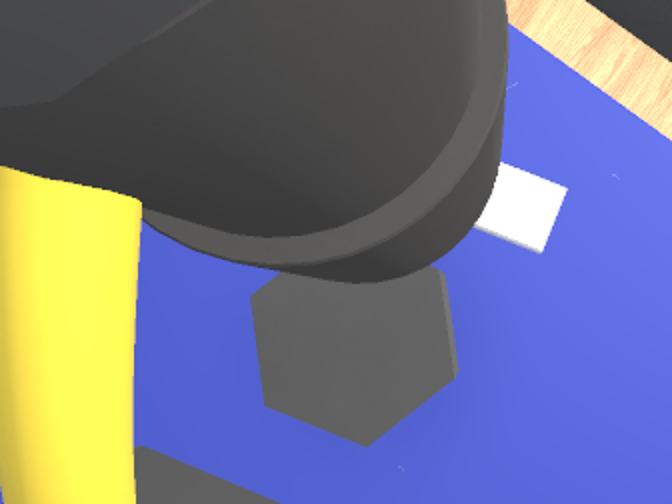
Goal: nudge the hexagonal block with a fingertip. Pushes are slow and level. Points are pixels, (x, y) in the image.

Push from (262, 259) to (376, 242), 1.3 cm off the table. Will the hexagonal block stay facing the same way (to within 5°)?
No.
